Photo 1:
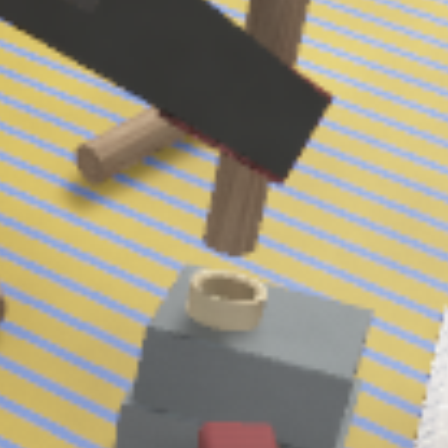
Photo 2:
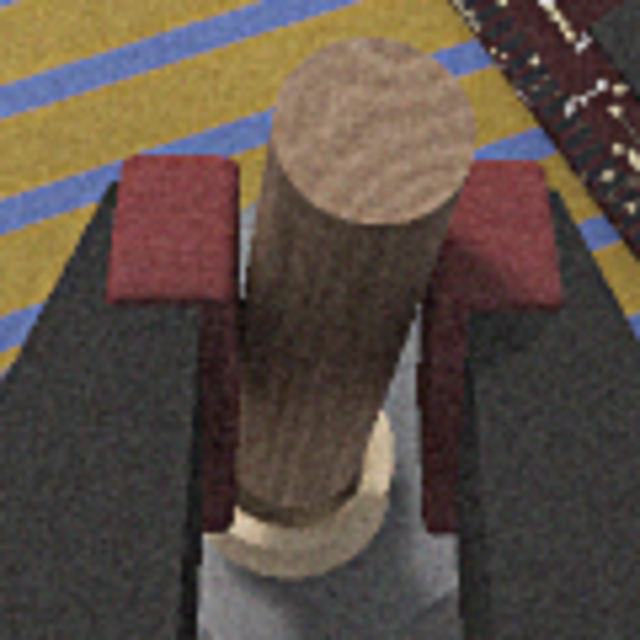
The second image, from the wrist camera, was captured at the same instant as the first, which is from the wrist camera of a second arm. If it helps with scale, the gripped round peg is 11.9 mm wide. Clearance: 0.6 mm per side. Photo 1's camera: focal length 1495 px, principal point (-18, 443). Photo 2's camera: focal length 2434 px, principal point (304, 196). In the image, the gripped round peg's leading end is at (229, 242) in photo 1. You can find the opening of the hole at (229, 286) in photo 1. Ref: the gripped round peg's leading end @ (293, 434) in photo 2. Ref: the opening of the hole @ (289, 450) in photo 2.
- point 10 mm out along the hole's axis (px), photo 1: (238, 245)
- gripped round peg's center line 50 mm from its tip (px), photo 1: (274, 26)
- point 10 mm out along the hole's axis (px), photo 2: (289, 403)
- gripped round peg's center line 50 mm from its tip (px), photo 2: (357, 191)
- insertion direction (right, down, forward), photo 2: [-0.01, 0.48, 0.88]
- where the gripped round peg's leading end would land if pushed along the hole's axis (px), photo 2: (292, 487)
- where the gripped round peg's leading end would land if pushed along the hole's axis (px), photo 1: (219, 288)

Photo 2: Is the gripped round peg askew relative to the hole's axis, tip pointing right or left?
left

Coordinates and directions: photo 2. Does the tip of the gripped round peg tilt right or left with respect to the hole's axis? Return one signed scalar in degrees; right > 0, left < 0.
-4

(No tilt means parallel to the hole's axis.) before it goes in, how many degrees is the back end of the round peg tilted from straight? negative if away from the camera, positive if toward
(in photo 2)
+6°

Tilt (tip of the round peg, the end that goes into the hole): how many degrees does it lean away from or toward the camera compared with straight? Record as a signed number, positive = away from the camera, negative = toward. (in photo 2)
6°

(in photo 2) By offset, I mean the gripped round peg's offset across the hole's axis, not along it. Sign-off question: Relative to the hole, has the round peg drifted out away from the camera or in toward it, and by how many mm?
In toward the camera, 3 mm

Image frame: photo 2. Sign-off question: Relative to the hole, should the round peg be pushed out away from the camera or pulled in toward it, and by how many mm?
Out away from the camera, 3 mm

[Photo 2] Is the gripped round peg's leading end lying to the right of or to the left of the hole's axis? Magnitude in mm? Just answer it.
0 mm

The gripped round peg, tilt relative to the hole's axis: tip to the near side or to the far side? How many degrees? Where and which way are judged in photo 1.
far side, 7°

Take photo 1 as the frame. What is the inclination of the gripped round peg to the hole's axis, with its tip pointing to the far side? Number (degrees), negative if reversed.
7
